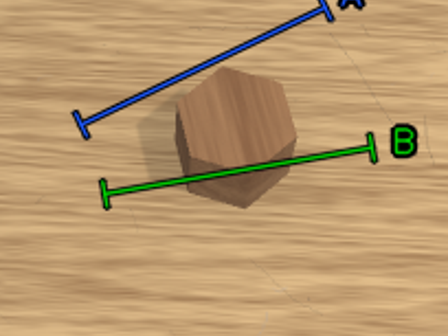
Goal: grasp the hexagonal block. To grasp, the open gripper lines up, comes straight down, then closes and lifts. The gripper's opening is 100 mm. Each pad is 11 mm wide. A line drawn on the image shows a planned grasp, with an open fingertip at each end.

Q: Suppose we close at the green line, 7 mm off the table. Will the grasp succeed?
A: Yes
